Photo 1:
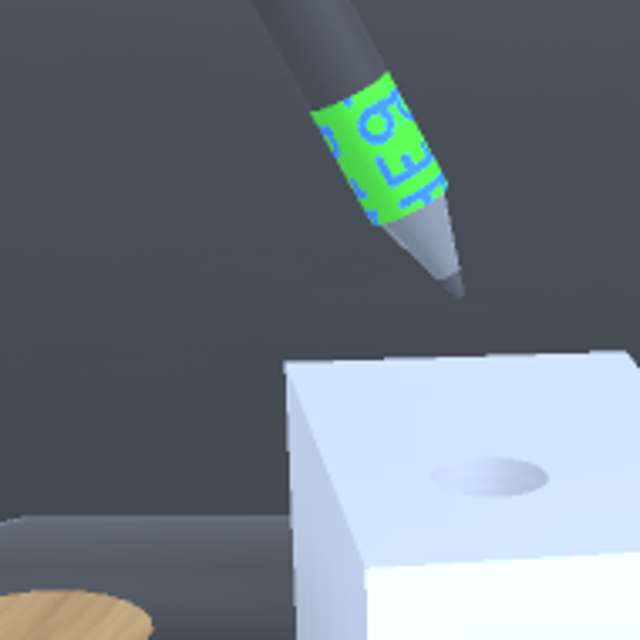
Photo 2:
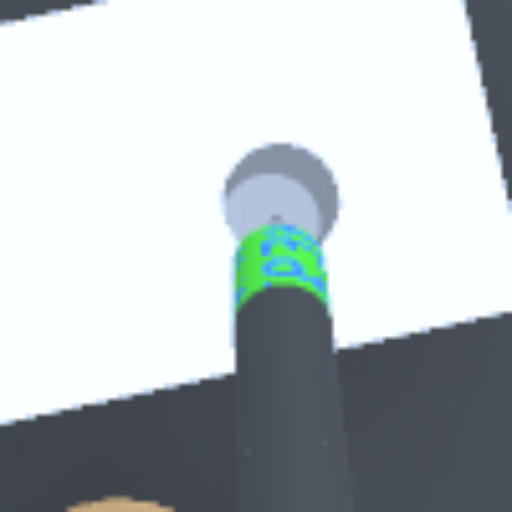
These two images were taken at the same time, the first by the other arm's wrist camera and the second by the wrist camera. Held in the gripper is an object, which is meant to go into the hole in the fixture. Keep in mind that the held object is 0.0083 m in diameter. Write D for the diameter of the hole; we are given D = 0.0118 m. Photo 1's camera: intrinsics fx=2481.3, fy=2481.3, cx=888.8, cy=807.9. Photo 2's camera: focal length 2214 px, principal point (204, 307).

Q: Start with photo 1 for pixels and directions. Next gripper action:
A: Tilt the object's top 28° to the right, pivoting on its lower end. Move the object 2.8 mm to the right. Then guide it straight in.
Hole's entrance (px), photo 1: (489, 476)
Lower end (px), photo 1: (460, 296)
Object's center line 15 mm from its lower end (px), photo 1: (385, 157)
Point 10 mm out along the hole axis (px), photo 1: (489, 381)
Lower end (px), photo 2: (275, 219)
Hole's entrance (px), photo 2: (280, 201)
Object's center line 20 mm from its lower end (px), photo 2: (282, 317)
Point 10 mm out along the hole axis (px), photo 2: (284, 195)
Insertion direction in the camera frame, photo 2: [0.00, 0.02, 1.00]
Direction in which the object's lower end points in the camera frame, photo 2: [0.00, -0.45, 0.89]
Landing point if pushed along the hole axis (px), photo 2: (270, 229)
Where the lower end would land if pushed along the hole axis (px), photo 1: (462, 472)
